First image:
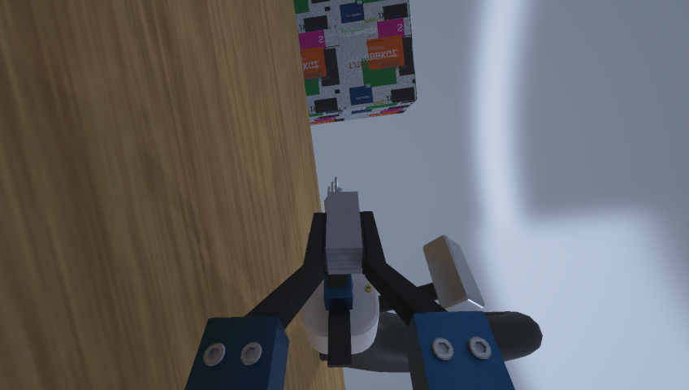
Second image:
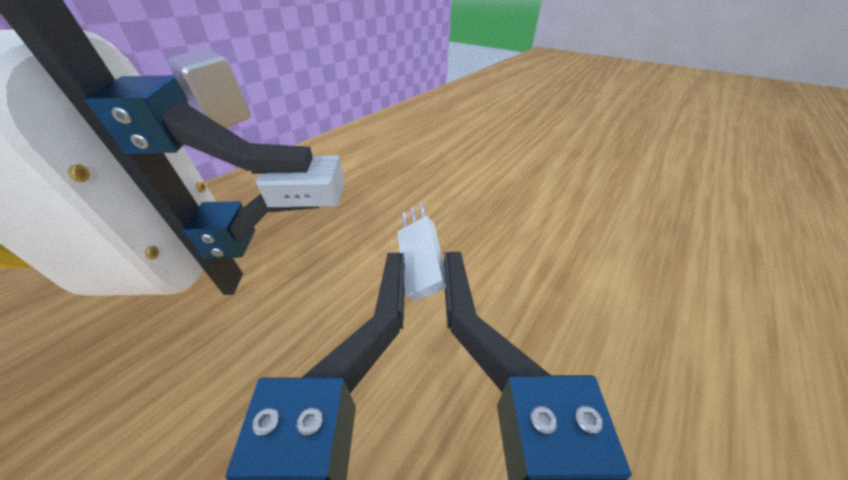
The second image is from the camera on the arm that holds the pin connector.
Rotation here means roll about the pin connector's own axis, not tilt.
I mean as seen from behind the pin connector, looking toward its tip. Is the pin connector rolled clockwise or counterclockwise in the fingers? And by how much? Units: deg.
counterclockwise, 29 deg
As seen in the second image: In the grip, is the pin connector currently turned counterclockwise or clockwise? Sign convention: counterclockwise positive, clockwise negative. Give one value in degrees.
29
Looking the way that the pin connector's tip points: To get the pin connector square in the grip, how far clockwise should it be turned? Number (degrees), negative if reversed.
29
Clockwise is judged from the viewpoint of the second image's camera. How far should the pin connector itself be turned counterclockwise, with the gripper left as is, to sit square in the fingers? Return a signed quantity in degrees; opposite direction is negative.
-29
